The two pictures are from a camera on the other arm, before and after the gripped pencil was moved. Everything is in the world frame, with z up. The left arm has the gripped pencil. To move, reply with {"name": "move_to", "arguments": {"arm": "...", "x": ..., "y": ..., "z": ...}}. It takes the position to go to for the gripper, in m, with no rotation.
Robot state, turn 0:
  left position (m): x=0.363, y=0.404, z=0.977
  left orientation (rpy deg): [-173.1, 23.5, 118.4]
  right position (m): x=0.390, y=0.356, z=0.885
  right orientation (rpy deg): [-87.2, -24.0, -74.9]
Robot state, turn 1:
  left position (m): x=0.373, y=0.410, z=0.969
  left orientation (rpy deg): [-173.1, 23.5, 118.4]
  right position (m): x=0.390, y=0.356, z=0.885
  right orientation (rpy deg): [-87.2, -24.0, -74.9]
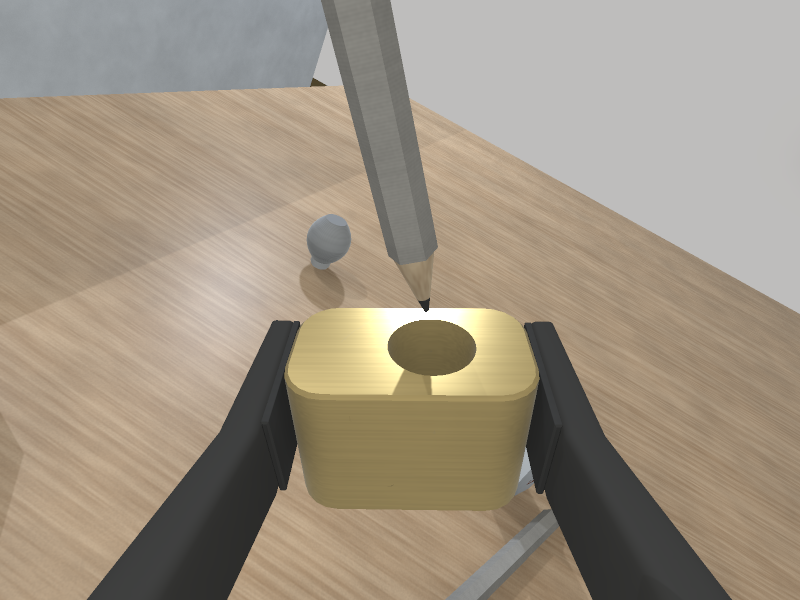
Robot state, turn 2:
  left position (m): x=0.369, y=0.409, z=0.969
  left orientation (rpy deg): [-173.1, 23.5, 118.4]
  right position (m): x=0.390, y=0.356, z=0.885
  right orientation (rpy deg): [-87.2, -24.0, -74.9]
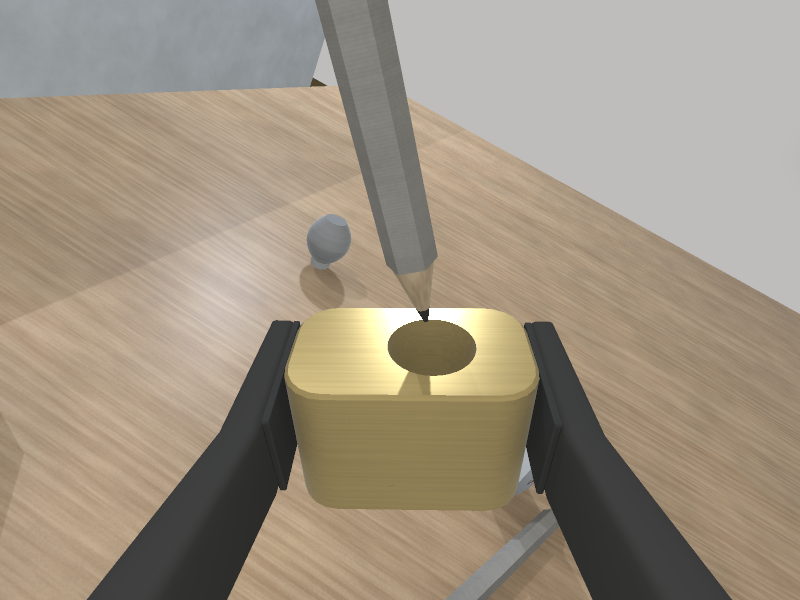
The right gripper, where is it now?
x=0.390, y=0.356, z=0.885
